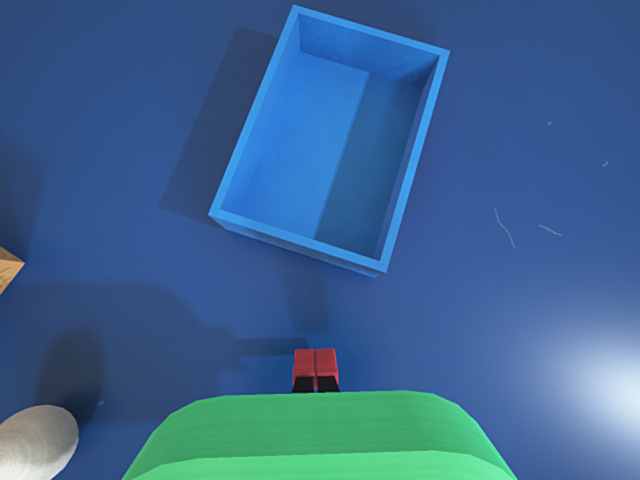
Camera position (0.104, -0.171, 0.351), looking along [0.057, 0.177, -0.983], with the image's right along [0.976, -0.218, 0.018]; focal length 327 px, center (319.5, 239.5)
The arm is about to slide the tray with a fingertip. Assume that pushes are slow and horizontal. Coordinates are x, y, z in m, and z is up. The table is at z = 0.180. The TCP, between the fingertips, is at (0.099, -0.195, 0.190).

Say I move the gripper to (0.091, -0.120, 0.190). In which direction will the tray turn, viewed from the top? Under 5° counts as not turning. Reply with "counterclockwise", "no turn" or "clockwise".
clockwise

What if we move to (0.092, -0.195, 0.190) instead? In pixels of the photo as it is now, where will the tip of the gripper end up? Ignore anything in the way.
(301, 359)

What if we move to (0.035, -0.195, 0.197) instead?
(173, 392)

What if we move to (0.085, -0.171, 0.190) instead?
(274, 311)
